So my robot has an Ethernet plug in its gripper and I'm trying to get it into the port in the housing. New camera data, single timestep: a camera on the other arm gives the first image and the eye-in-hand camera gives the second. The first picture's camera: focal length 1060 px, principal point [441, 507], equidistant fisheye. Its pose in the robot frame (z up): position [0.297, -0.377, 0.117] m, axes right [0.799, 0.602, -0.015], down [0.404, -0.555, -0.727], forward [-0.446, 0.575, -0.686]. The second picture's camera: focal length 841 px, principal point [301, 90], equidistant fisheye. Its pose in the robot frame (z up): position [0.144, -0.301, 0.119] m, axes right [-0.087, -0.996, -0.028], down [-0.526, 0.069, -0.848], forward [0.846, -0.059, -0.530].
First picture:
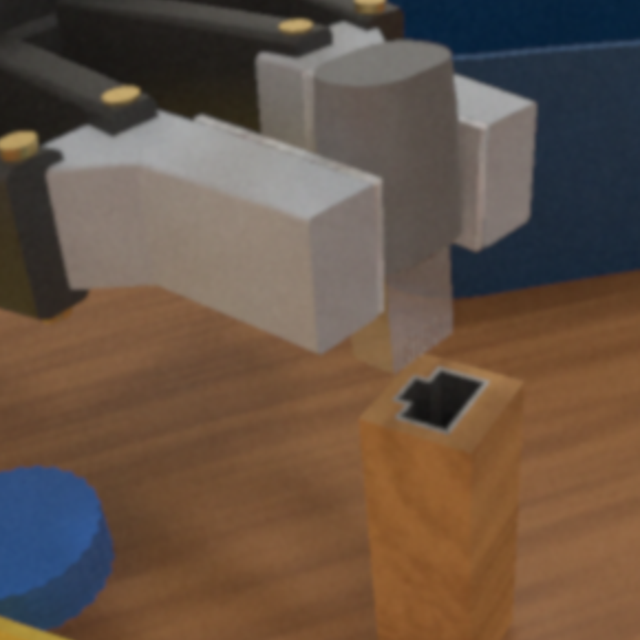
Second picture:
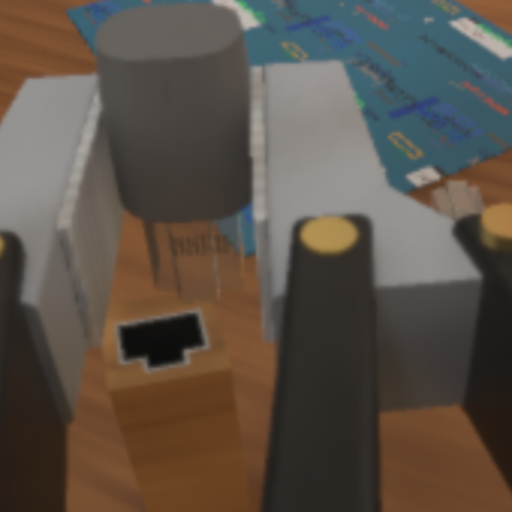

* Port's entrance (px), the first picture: [443, 399]
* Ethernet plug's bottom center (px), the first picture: [404, 346]
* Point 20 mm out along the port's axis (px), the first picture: [441, 274]
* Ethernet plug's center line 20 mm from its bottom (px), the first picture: [393, 204]
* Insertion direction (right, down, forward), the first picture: [0.01, 0.73, 0.69]
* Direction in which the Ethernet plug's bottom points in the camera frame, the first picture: [0.04, 0.74, 0.67]
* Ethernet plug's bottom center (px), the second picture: [201, 273]
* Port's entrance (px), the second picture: [161, 336]
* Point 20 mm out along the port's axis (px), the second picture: [140, 234]
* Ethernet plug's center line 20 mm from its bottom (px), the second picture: [184, 158]
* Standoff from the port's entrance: 1.3 cm
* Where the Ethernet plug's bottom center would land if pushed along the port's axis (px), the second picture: [210, 336]
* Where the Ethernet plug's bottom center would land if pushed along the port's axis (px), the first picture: [407, 424]

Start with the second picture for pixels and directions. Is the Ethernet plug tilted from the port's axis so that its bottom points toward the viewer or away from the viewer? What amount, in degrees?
2° away

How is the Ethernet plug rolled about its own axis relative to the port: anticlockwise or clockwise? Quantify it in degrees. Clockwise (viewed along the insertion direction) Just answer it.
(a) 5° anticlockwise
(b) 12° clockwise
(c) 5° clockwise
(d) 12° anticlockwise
b

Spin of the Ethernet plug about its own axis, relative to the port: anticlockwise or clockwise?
Clockwise

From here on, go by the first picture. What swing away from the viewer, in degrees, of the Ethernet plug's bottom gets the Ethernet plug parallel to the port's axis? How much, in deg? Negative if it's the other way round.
1
